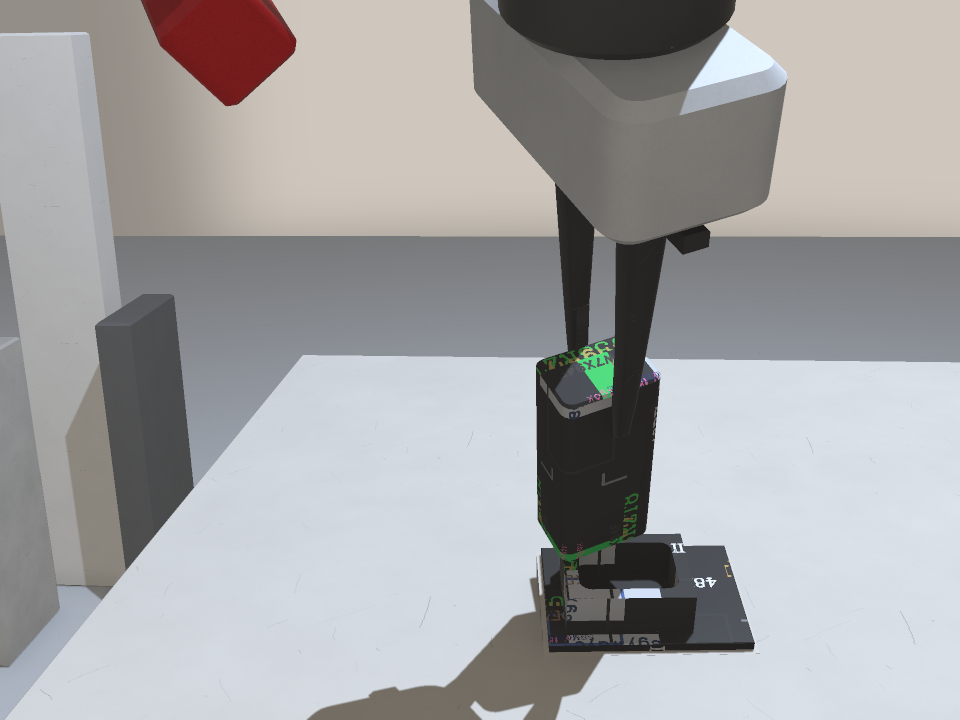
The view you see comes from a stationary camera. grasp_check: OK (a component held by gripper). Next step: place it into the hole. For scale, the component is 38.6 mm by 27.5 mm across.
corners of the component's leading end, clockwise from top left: (537, 516), (616, 488), (646, 532), (564, 562)
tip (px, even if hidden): (591, 524)
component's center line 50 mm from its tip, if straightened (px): (596, 420)
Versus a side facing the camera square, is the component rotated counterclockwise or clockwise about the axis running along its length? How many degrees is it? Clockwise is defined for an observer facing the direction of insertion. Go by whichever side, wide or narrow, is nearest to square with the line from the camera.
counterclockwise, 28.8 deg
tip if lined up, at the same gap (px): (627, 538)
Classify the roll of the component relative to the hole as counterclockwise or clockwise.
counterclockwise
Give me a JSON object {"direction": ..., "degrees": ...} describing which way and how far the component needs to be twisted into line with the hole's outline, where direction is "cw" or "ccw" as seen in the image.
{"direction": "cw", "degrees": 22.0}
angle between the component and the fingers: 0.0 deg
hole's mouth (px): (626, 565)
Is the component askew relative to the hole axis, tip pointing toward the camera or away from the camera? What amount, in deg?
away, 12.9 deg
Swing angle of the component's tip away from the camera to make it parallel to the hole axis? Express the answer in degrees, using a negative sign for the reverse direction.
-12.9
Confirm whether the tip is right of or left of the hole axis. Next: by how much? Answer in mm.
left, 15 mm
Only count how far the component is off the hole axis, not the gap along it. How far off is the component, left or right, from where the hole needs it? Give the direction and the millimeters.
15 mm left
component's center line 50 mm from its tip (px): (594, 438)
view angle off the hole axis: 50.3 deg
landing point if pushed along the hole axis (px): (590, 550)
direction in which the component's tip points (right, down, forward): [0.04, 0.74, 0.67]
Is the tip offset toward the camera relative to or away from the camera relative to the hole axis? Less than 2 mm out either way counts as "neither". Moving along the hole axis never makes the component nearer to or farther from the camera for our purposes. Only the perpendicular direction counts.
away
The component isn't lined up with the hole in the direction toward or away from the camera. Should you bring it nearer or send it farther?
Nearer
